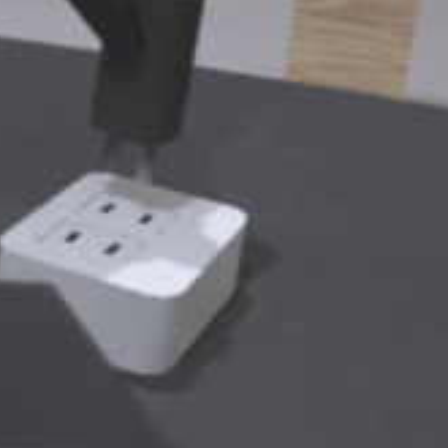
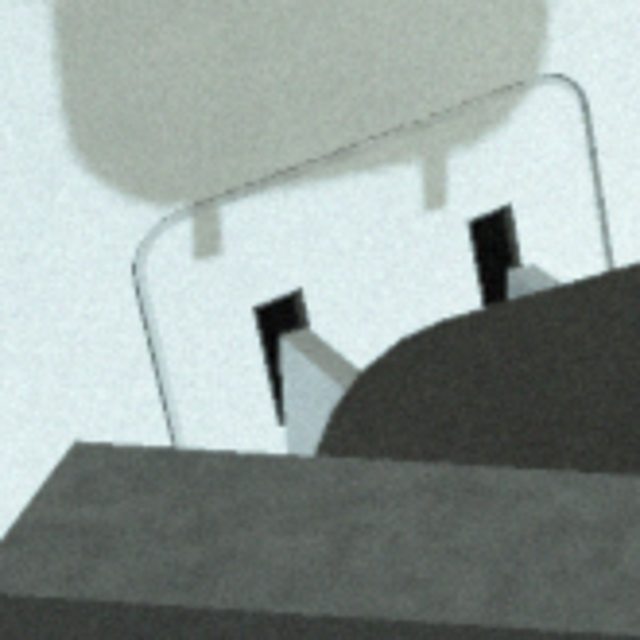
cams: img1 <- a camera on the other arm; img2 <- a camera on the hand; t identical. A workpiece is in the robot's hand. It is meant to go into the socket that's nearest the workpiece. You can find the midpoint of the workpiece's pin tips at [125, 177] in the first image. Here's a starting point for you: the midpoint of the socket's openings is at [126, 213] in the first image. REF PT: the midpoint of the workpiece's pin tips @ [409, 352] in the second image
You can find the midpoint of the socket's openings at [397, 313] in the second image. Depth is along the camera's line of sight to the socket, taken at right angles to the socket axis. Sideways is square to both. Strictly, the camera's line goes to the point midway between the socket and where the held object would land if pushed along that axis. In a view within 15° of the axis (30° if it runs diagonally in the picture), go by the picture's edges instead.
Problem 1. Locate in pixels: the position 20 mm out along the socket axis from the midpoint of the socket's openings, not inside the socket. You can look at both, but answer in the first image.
[134, 151]
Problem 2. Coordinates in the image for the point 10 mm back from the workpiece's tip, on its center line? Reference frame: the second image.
[506, 427]
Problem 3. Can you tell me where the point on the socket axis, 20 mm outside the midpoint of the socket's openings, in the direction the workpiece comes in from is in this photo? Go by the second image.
[568, 471]
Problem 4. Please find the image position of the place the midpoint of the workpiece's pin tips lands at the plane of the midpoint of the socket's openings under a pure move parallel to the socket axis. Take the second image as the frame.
[333, 279]
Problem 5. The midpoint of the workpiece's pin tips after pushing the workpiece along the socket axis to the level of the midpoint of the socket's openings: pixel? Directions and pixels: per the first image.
[122, 207]
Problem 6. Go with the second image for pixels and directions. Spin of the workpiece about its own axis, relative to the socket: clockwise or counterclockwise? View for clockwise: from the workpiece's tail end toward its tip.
clockwise
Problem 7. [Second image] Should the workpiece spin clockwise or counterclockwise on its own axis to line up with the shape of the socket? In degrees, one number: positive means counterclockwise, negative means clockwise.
9.0
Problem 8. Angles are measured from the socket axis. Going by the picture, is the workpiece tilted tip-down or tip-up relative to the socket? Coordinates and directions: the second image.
tip-down
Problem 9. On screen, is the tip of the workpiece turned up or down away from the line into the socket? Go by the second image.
down
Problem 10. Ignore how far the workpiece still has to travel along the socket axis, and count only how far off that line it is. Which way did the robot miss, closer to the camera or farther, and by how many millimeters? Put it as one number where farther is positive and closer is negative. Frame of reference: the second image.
-4.6 mm
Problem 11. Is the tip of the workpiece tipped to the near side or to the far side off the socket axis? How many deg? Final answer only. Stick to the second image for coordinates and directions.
near side, 0.4°
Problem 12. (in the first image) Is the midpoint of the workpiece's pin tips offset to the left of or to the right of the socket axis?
left
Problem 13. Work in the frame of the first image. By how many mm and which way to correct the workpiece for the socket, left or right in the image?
1.7 mm right
